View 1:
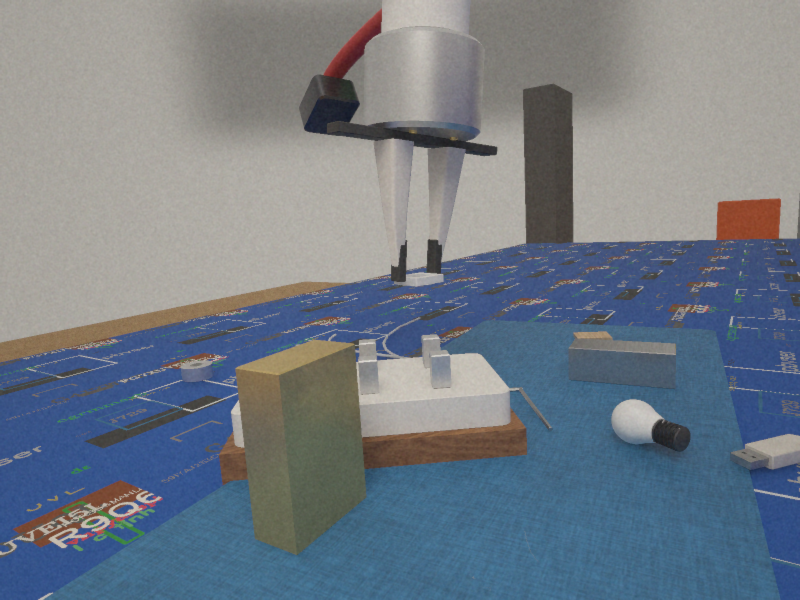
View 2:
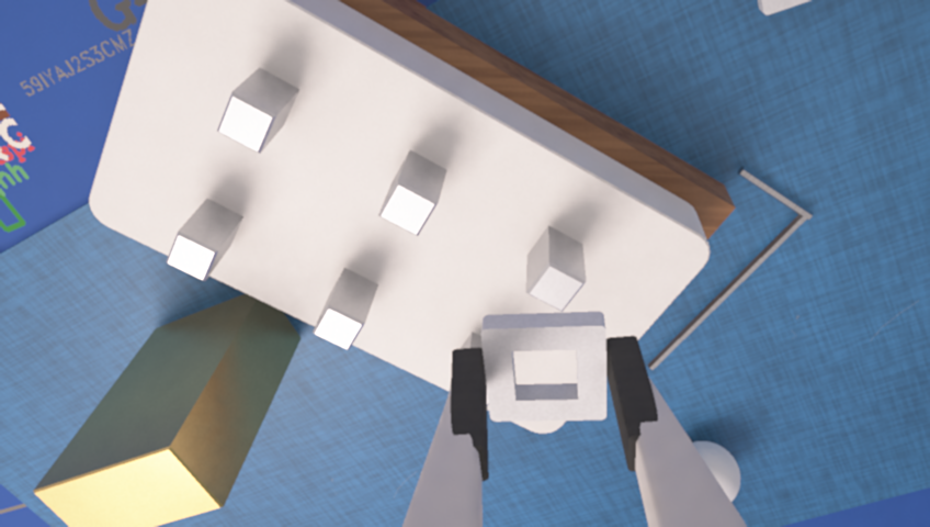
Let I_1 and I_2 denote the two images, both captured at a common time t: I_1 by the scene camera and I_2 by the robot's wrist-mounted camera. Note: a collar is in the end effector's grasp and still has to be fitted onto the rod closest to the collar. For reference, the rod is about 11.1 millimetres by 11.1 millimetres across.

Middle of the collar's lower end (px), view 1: [418, 283]
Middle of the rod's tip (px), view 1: [430, 336]
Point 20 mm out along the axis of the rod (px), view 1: [428, 307]
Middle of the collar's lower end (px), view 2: [545, 359]
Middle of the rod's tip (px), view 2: [555, 288]
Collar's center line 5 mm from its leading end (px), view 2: [545, 375]
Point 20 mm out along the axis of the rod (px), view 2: [557, 336]
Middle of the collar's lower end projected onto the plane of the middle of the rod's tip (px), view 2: [544, 268]
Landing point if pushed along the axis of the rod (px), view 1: [421, 335]
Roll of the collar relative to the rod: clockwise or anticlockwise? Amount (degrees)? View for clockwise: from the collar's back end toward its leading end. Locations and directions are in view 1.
35° anticlockwise
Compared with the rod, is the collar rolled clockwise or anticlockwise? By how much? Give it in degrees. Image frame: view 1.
35° anticlockwise
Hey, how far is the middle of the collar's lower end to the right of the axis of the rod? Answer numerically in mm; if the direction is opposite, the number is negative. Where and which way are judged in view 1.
-5.9
